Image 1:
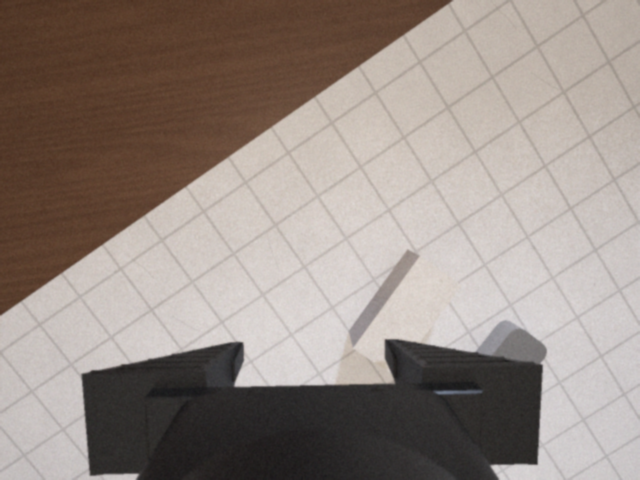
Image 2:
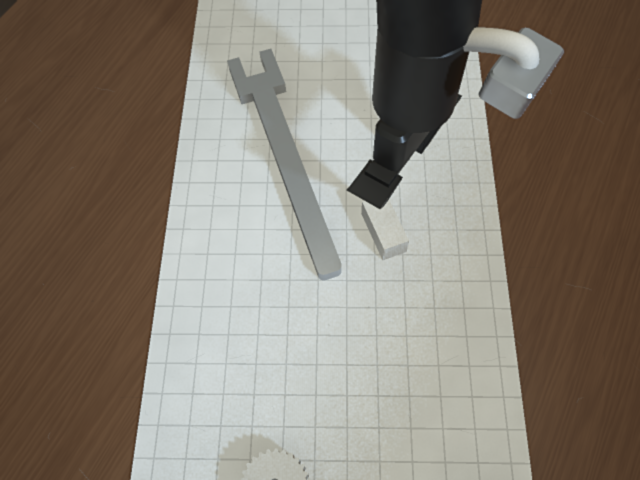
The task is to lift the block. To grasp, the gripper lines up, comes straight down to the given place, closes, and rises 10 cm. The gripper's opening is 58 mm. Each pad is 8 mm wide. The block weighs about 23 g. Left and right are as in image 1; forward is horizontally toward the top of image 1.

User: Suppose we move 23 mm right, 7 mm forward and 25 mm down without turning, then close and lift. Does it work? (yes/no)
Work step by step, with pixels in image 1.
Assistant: Open fingertips: [300, 316] and [422, 314]
Their height above the table: 7 mm
Way in: a finger hits the block at [434, 322].
Answer: no
